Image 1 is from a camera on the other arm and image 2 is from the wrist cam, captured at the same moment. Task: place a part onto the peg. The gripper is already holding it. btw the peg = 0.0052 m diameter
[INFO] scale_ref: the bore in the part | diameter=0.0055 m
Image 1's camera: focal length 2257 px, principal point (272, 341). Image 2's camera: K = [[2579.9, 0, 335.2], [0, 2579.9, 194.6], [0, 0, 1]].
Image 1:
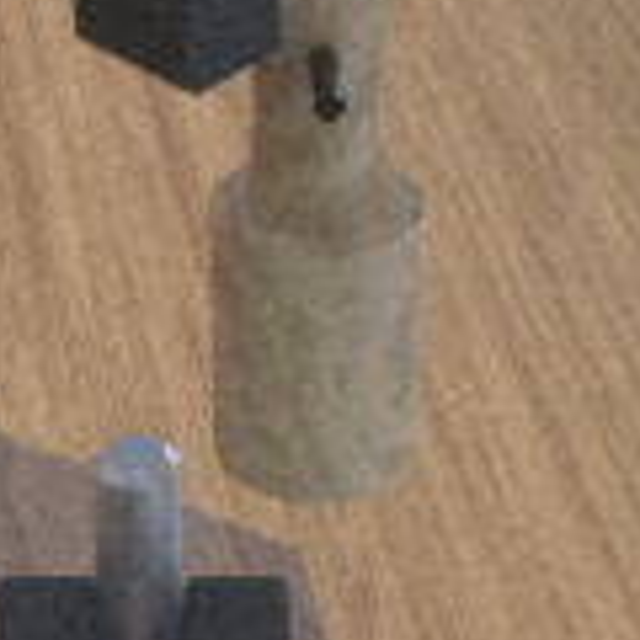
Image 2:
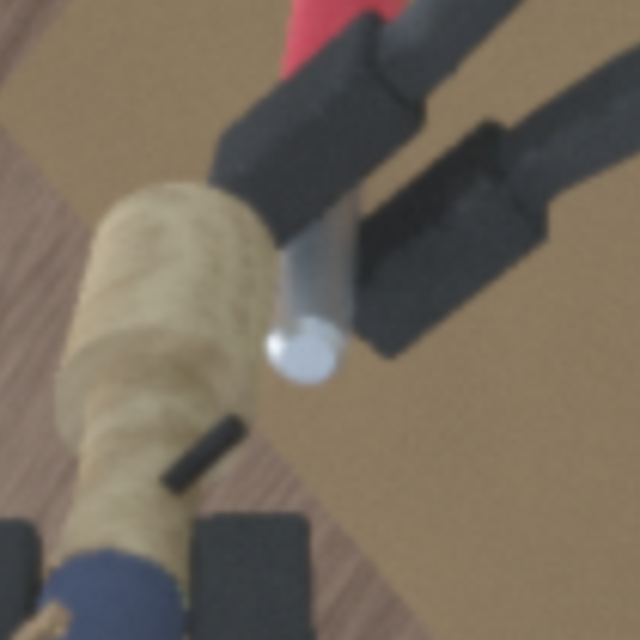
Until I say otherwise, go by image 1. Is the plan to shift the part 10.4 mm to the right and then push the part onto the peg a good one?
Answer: No. That move goes the wrong way. Shift the part 10.4 mm to the left. Then slide it straight on.
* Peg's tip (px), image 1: (134, 451)
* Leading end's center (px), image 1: (313, 447)
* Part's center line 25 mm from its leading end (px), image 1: (318, 59)
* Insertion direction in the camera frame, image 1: [0.00, 0.83, 0.55]
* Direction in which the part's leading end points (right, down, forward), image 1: [0.00, 0.83, 0.55]
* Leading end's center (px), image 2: (185, 260)
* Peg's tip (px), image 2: (307, 358)
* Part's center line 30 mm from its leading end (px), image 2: (124, 557)
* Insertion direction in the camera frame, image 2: [0.06, -0.50, 0.86]
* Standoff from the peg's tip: 0.1 mm
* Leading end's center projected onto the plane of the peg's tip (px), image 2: (185, 259)
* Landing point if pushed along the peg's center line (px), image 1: (313, 449)
